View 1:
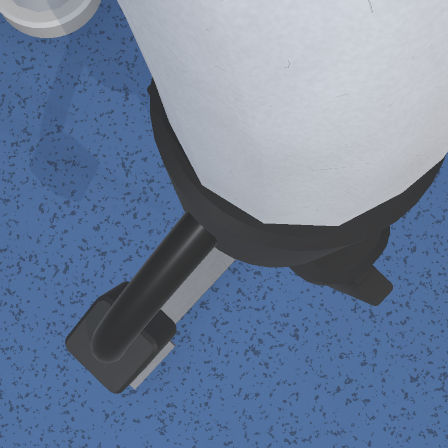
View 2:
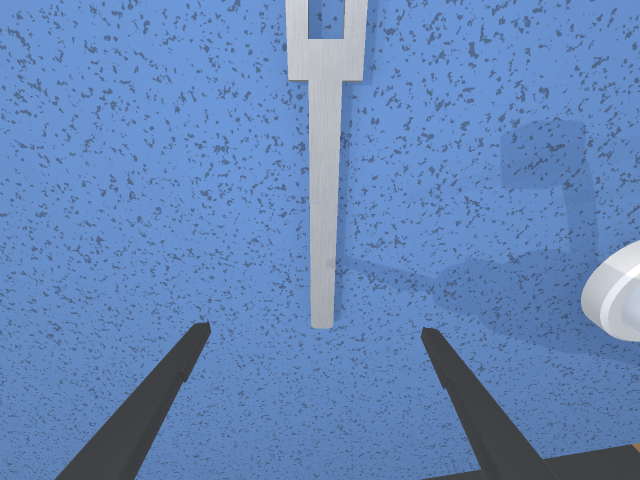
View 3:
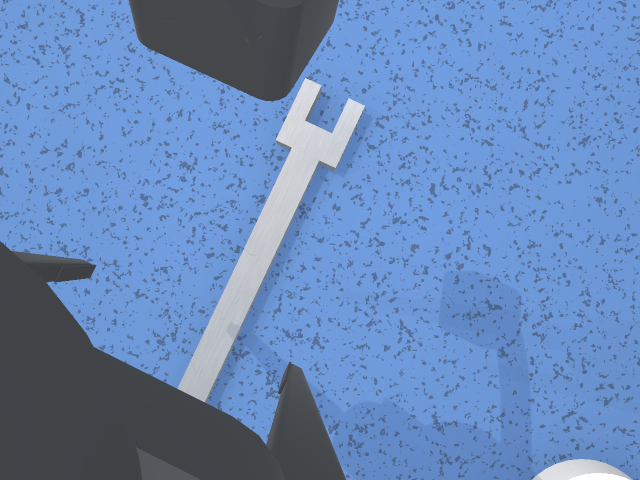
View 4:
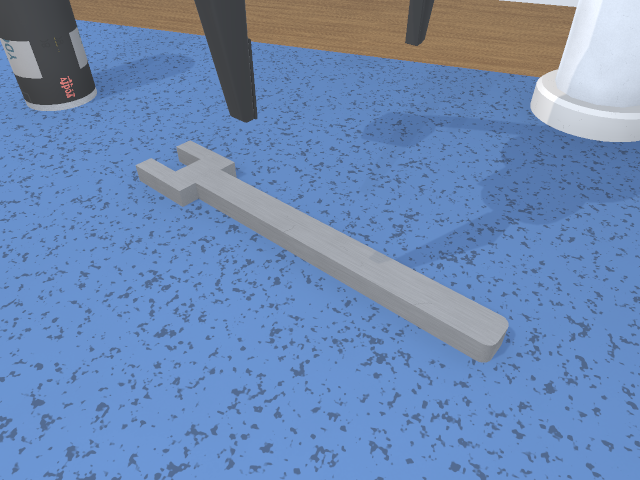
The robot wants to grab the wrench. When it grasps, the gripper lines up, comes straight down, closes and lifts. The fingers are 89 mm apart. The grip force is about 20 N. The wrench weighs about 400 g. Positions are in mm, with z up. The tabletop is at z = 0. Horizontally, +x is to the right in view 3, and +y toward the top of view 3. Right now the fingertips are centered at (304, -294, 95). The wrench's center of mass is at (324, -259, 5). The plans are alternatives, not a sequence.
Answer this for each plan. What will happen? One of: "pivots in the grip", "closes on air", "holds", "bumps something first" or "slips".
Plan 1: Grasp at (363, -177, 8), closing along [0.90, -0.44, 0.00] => pivots in the grip
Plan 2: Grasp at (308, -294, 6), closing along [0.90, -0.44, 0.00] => holds
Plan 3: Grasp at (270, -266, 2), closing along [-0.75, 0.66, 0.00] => bumps something first
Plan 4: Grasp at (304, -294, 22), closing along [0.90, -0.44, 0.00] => closes on air
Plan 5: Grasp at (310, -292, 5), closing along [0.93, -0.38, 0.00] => holds
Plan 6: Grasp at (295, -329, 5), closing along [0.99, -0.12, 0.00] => pivots in the grip
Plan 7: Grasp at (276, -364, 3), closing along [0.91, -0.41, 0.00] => pivots in the grip
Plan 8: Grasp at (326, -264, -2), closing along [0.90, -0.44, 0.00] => bumps something first
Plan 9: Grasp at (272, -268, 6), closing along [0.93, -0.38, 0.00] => bumps something first
